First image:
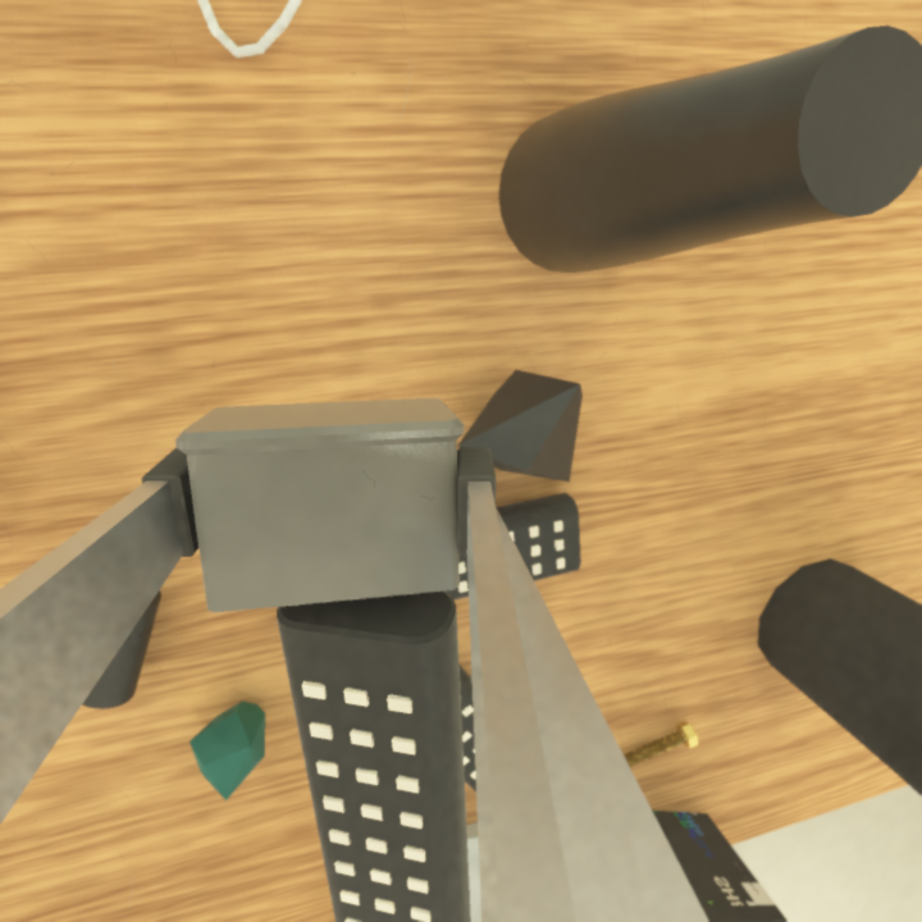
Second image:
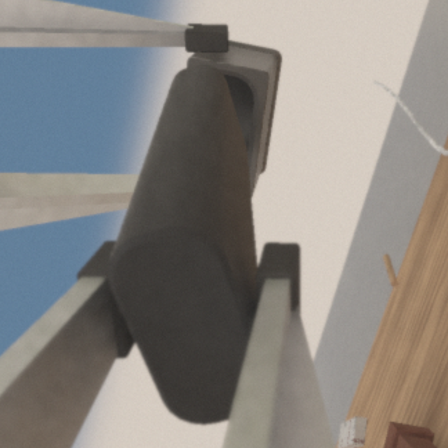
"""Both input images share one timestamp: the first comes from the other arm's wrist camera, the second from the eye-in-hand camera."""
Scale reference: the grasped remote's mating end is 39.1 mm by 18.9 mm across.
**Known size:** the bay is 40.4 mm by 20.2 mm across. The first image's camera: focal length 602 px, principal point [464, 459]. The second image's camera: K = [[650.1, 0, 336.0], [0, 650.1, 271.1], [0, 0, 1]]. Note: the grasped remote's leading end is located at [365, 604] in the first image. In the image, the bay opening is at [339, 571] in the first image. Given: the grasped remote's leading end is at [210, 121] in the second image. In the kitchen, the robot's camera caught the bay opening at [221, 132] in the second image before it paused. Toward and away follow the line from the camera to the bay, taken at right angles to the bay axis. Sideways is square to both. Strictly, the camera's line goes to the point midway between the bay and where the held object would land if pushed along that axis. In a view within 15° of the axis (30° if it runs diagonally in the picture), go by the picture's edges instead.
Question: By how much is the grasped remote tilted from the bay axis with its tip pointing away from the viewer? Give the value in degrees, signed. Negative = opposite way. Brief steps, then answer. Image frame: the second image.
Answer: Tip at [210, 121]
50 mm back along its center line: [206, 168]
If it were straight, that would be at [177, 171]
The difference has a component of 16.8 px toward the viewer
At about 3.26 px/mm, that's 16.8 / 3.26 = 5.2 mm
Its back end leans asin(5.2 / 50) = 6° that way, so its tip points away from the viewer
=> 6

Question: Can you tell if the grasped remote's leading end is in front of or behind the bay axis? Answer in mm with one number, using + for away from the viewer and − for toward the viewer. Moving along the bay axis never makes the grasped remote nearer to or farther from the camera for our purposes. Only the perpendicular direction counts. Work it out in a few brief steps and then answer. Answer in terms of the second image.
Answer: The second image: tip at [210, 121], bay at [221, 132]
The first image: tip at [365, 604], bay at [339, 571]
Let g be the gap along the axis, d the offset away from the second image's camera, and s the offset to the right in the second image
s ≈ -5.0 mm
In the second image it looks -1.2 mm out along the axis: 0.34 g + 0.94 d + 0.03 s = -1.2
In the first image it looks 7.7 mm out along the axis: 0.91 g + 0.14 d - 0.38 s = 7.7
Solving: g = 6.9 mm, d = -3.6 mm
=> -3.6

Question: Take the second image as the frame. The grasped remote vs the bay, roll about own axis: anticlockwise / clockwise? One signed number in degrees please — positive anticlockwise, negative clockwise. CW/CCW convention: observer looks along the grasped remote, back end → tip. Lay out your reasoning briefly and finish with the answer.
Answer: Across its tip, its midline runs from [187, 127] to [234, 115]
Matched to the bay, that would run from [185, 118] to [234, 125]
So it's rolled about 23° anticlockwise
=> 23

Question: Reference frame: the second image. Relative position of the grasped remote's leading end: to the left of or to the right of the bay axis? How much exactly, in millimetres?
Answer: 5.0 mm left

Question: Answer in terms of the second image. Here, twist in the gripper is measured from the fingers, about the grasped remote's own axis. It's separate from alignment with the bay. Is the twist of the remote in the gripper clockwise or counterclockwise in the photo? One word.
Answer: counterclockwise

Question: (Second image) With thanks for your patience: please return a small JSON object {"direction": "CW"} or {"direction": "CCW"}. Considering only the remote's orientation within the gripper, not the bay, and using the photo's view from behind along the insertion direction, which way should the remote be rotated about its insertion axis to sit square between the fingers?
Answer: {"direction": "CW"}

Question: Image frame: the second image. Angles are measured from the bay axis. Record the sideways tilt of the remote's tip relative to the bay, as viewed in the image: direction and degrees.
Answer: Left, 7°

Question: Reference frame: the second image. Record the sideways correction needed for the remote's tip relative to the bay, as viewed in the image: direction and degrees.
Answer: Right, 7°
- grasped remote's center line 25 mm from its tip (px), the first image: [376, 692]
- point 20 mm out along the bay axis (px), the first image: [345, 652]
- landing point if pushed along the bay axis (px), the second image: [214, 116]
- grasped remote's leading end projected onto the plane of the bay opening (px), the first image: [364, 575]
